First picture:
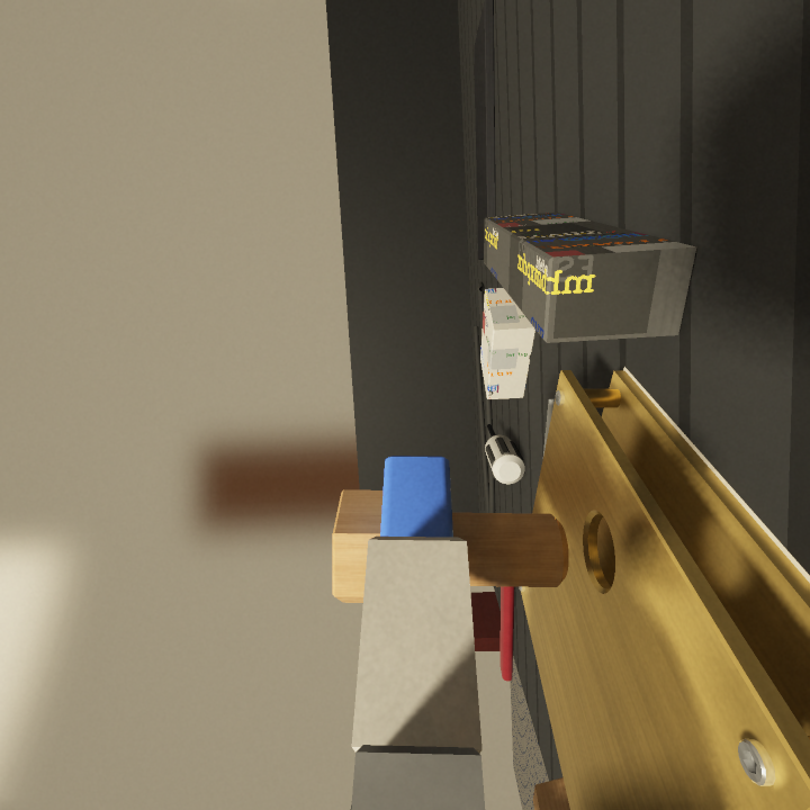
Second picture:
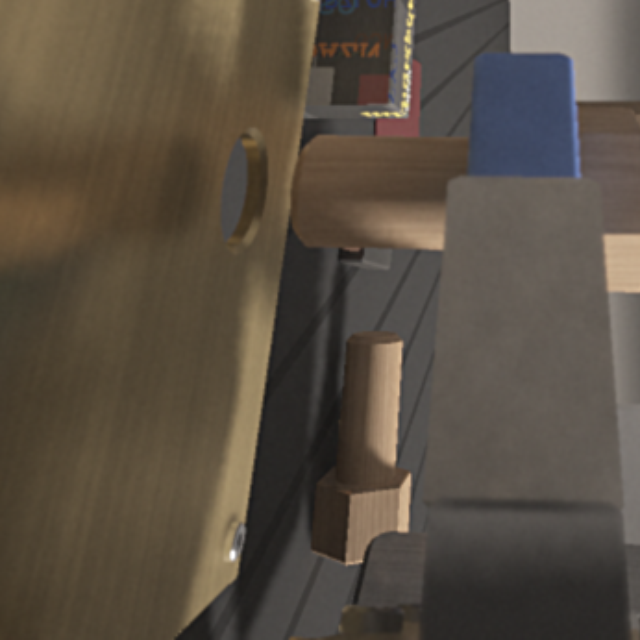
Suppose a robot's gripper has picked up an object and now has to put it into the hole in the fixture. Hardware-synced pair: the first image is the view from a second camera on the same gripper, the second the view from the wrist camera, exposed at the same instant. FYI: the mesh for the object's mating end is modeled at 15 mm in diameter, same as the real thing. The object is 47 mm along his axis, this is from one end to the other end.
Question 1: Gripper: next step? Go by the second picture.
It's lined up and straight, so slide it straight in.
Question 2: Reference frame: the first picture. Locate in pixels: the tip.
[559, 549]
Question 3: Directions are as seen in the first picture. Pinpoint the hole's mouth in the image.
[597, 550]
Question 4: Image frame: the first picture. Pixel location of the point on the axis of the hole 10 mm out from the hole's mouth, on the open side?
[550, 550]
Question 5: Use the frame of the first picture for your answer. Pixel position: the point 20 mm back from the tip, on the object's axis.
[465, 548]
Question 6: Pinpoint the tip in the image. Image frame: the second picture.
[303, 189]
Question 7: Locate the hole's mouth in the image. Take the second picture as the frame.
[246, 189]
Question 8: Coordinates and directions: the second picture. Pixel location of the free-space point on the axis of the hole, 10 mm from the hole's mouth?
[317, 190]
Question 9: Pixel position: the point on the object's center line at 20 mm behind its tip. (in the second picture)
[445, 191]
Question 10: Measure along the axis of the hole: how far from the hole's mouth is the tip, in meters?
0.0081 m
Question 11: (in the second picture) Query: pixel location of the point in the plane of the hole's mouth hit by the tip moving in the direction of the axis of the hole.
[246, 188]
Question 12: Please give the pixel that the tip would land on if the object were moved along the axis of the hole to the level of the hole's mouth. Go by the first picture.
[597, 550]
